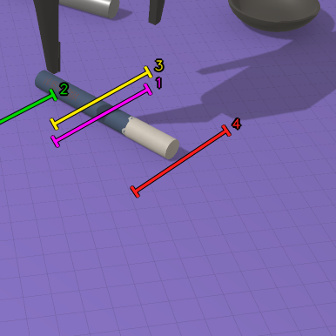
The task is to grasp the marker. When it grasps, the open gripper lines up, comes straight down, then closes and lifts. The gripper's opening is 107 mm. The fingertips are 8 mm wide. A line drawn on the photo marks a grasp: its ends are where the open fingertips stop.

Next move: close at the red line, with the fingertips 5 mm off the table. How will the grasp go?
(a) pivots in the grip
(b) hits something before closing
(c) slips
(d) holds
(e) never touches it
e
